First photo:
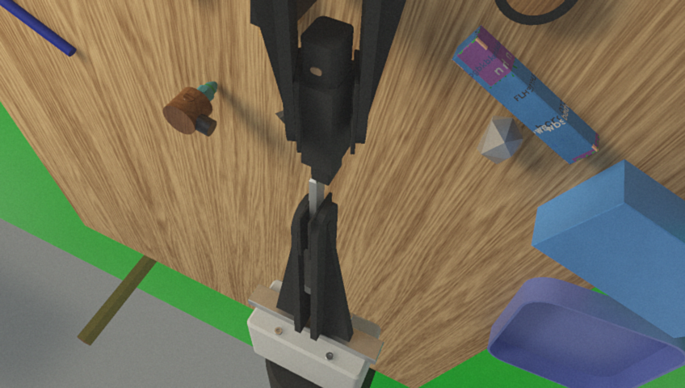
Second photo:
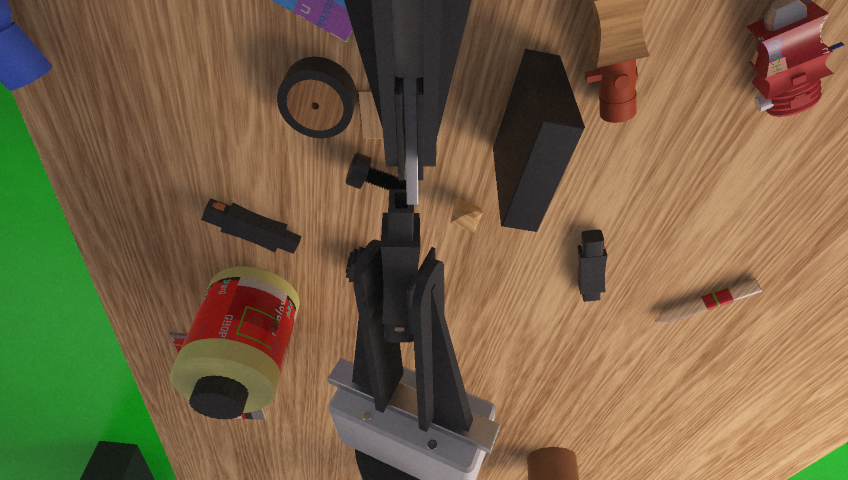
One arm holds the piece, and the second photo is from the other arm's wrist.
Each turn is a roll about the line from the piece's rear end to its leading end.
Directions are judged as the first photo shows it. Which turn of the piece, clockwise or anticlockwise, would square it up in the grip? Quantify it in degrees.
25.6° anticlockwise

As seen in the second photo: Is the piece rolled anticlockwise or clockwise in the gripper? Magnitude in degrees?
25.6° anticlockwise
